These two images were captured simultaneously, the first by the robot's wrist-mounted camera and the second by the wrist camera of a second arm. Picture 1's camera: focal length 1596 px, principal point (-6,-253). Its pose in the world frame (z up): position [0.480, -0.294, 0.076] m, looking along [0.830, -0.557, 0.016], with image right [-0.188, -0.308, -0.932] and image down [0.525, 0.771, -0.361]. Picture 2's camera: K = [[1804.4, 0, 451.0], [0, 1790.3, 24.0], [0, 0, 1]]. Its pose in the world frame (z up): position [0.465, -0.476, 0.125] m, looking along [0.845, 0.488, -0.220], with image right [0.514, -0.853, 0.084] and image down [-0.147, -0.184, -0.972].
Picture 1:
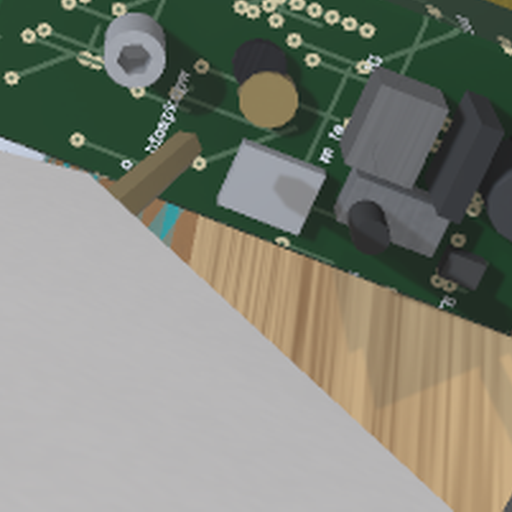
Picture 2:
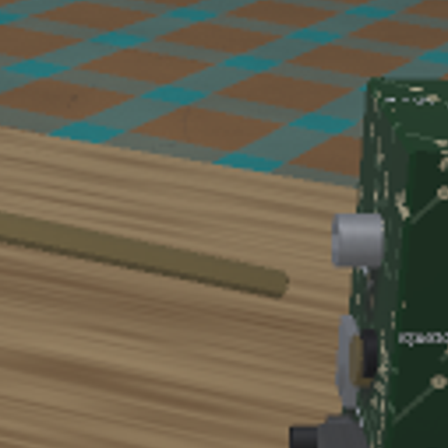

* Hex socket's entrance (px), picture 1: (134,59)
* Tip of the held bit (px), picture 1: (185,146)
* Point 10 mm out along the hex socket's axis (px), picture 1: (133,100)
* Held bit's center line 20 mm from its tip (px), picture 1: (149,178)
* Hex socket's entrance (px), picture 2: (335,240)
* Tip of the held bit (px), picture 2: (283,285)
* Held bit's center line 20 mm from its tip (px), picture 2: (127,253)
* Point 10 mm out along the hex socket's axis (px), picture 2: (249,239)
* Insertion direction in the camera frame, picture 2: [0.98, 0.04, 0.22]
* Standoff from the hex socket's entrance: 5 mm
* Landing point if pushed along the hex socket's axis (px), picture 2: (325,285)
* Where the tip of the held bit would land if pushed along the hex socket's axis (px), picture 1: (185,125)
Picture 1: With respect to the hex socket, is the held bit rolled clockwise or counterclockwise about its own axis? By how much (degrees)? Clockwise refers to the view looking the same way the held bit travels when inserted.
13.1° clockwise
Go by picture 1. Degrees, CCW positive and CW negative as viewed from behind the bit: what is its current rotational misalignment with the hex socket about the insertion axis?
-13.1°
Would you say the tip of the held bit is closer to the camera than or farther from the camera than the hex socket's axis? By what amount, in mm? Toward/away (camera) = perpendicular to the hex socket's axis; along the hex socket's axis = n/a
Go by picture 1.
7 mm farther
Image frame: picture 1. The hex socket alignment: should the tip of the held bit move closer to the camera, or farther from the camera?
Closer
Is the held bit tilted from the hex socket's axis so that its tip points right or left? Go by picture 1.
Right
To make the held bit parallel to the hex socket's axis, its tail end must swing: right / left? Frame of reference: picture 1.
Right
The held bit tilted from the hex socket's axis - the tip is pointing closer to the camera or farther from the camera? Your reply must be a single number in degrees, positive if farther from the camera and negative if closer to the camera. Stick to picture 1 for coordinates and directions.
17.7
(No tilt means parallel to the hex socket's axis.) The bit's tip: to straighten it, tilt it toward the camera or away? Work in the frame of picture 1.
Toward, by 17.7°.
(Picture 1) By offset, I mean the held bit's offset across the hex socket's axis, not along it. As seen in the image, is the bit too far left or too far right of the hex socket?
Too far right
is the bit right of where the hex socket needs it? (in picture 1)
yes
